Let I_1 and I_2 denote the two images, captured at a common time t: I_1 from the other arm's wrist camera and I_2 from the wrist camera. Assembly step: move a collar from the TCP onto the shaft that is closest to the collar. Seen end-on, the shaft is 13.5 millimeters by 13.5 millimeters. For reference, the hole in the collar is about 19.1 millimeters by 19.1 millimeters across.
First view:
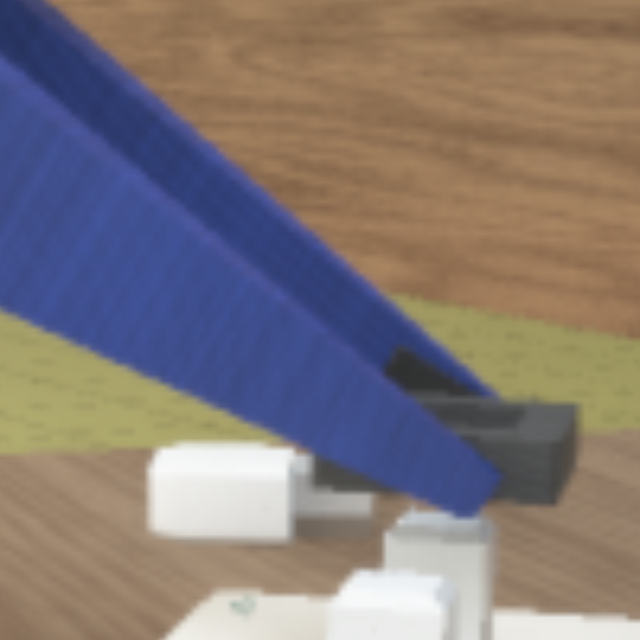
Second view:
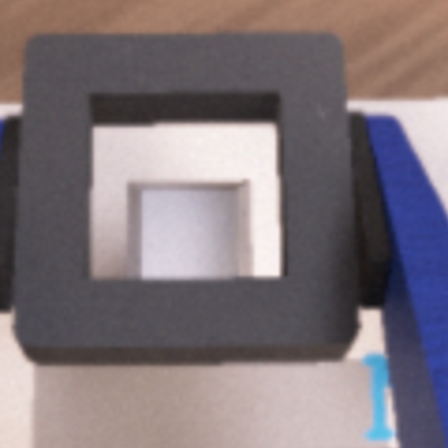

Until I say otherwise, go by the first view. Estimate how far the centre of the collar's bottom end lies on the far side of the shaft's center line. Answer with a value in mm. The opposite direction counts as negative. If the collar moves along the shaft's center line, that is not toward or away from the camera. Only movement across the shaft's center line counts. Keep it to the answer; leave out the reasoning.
0
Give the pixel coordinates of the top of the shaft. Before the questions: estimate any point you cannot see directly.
(441, 519)
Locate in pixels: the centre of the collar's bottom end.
(448, 476)
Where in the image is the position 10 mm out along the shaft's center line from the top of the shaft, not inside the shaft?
(444, 446)
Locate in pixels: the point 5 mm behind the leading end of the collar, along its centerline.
(449, 439)
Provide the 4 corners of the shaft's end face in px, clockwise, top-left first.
(410, 509), (483, 514), (474, 529), (398, 524)
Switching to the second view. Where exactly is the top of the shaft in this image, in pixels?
(189, 234)
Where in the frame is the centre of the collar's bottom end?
(185, 211)
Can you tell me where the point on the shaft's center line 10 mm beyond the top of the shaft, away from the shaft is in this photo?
(189, 203)
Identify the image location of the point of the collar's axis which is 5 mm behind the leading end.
(185, 194)
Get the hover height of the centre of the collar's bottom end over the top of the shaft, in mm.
6
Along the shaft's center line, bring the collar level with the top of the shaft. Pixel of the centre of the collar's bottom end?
(185, 229)
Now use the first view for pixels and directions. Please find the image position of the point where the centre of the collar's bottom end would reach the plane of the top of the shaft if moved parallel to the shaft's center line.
(446, 519)
